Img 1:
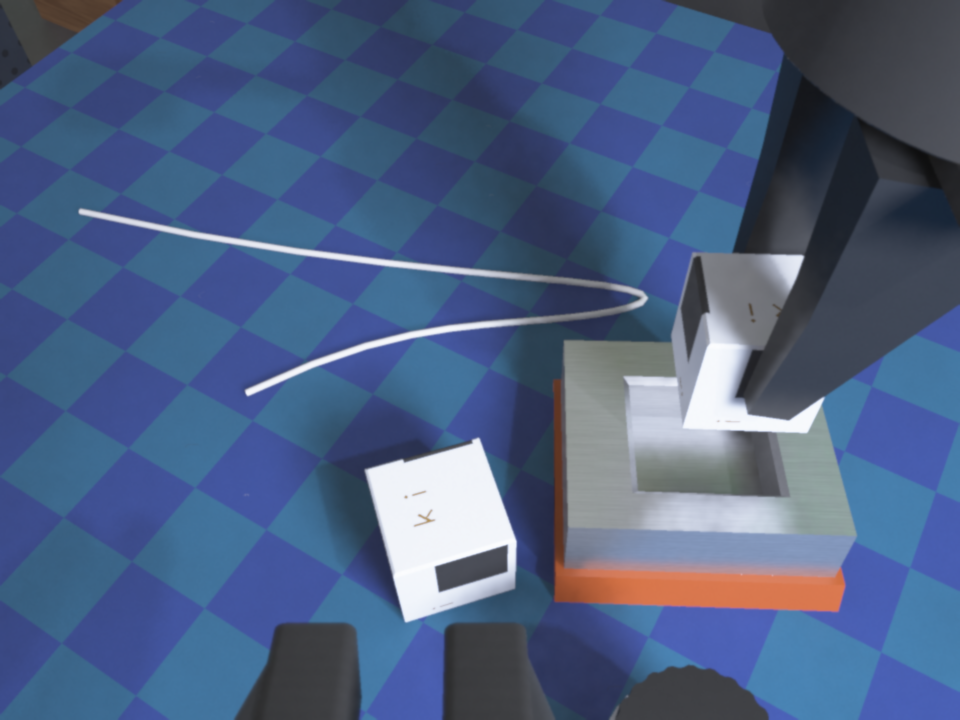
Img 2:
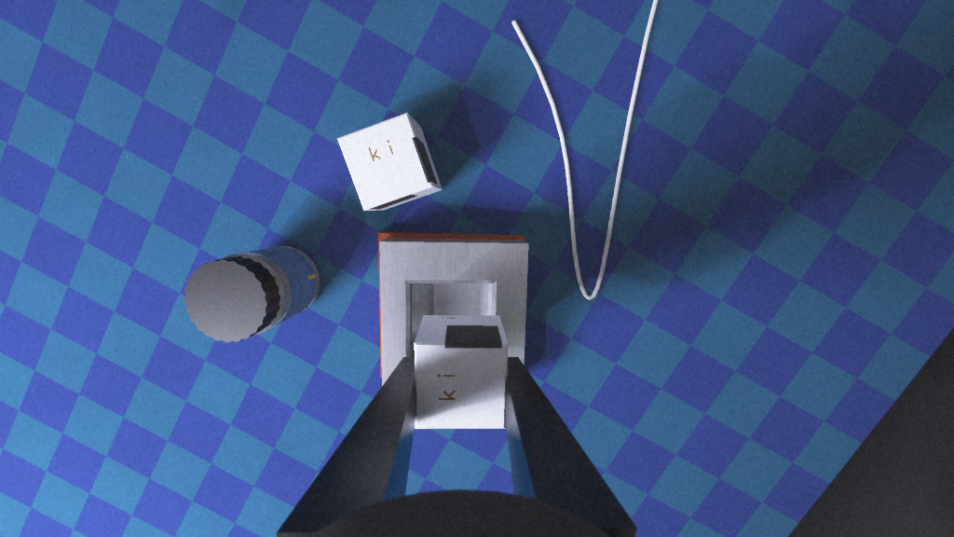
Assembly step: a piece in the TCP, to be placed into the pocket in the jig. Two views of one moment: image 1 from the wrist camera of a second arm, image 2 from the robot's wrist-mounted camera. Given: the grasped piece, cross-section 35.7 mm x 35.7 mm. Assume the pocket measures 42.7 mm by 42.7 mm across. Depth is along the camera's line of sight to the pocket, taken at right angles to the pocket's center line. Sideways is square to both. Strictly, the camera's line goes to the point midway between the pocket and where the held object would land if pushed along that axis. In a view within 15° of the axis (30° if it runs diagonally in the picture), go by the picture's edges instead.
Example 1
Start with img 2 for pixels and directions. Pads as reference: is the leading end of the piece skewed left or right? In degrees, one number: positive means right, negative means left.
0

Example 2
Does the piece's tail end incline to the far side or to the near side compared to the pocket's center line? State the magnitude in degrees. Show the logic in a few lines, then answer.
If it were straight, the piece would be seen about 20° from end-on
It's seen about 22° from end-on
Its tail end leans 22 - 20 = 2° to the far side, so its leading end points to the near side
=> 2 deg to the far side

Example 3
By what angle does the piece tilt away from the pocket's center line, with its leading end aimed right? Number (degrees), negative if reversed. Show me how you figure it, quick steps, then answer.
Leading end at (461, 351)
30 mm back along its center line: (461, 378)
If it were straight, that would be at (464, 377)
The difference has a component of 3.9 px left
At about 2.47 px/mm, that's 3.9 / 2.47 = 1.6 mm
Its tail end leans asin(1.6 / 30) = 3° that way, so its leading end points right
=> 3

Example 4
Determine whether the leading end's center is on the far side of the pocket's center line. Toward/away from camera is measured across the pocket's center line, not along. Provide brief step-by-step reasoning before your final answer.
Img 2: leading end at (461, 351), pocket at (451, 324)
Img 1: leading end at (735, 383), pocket at (701, 433)
Let g be the gap along the axis, d the offset away from img 2's camera, and s the offset to the right in img 2
s ≈ 3.6 mm
In img 2 it looks 13.0 mm out along the axis: 0.28 g + 0.96 d - 0.03 s = 13.0
In img 1 it looks 17.3 mm out along the axis: 0.64 g + 0.32 d + 0.7 s = 17.3
Solving: g = 19.0 mm, d = 8.1 mm
=> Yes

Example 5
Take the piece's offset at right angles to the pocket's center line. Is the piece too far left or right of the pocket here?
right

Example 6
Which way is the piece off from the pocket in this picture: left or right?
right
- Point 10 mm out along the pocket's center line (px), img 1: (707, 413)
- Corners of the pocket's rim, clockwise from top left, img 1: (629, 380), (759, 383), (782, 491), (638, 487)
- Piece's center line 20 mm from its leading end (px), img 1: (751, 340)
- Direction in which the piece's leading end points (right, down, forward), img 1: [0.00, 0.64, 0.77]
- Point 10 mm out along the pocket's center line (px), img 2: (451, 330)
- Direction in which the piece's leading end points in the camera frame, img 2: [-0.03, -0.17, 0.98]
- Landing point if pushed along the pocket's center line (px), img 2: (459, 338)
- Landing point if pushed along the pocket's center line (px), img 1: (724, 422)

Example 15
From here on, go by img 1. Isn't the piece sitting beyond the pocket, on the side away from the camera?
Yes

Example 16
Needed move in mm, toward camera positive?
6.7 mm
